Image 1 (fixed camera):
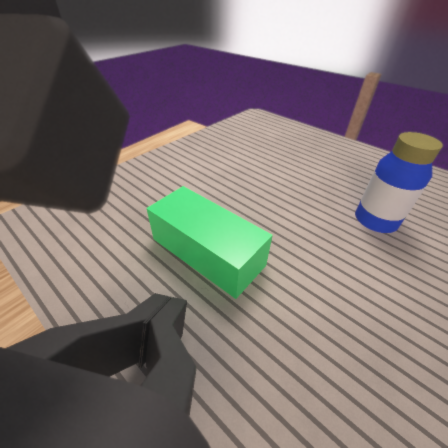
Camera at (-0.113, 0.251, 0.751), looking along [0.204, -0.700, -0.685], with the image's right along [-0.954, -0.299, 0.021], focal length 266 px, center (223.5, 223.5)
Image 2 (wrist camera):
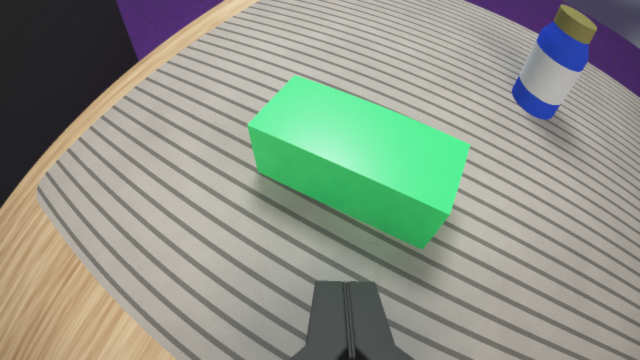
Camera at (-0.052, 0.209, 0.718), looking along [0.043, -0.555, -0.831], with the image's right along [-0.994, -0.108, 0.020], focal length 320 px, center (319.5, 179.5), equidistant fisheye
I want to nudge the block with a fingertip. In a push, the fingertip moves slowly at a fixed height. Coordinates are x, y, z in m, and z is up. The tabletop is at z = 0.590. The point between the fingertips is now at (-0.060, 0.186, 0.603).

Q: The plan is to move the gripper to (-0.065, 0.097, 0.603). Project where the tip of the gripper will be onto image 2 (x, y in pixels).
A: (365, 124)

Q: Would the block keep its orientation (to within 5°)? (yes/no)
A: no
